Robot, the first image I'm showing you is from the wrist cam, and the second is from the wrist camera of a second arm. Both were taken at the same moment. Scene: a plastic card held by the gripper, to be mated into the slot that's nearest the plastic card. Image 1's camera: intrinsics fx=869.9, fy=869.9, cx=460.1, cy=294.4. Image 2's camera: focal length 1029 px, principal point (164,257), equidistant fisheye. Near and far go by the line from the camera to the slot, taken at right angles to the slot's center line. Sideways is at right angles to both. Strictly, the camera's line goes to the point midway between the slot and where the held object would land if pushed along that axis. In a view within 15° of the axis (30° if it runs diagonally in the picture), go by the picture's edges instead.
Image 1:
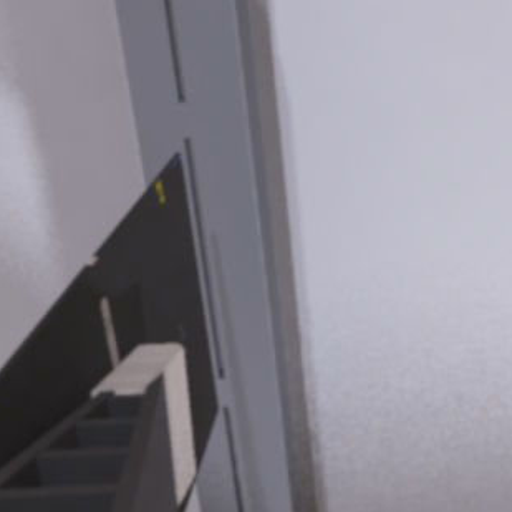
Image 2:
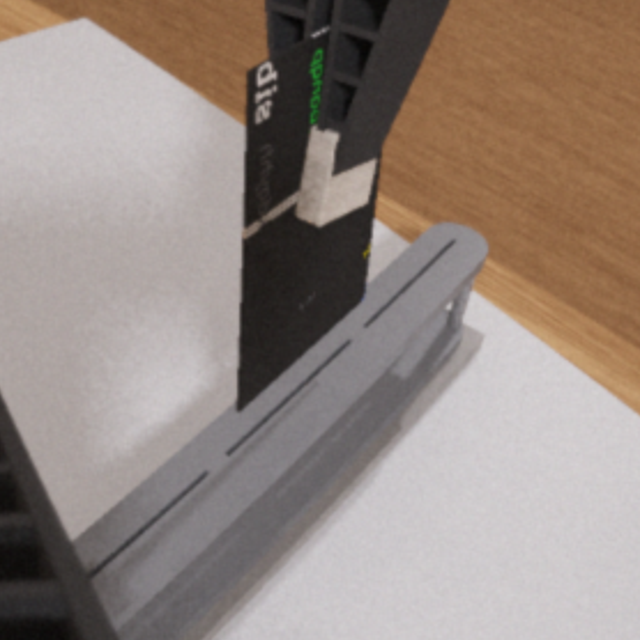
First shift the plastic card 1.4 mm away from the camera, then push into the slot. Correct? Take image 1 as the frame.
Not yet. Tilt the plastic card's tail end 4° right, pivoting on its leading end. Then make that move, and slide it straight in.
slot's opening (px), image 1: (205,267)
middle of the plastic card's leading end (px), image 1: (199,289)
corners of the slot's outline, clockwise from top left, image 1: (184,143), (191,143), (224,376), (218,376)
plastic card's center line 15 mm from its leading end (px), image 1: (182,324)
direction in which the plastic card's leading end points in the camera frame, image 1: [-0.07, -0.42, 0.90]
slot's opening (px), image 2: (292,393)
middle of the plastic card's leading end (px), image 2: (304,352)
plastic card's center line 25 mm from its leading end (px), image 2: (312,271)
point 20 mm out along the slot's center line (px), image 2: (303,336)
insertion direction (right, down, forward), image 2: [-0.04, 0.78, 0.63]
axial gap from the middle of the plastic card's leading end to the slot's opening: 14.2 mm
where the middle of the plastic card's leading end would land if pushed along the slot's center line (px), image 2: (297,391)
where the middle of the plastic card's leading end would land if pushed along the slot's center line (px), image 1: (207,261)
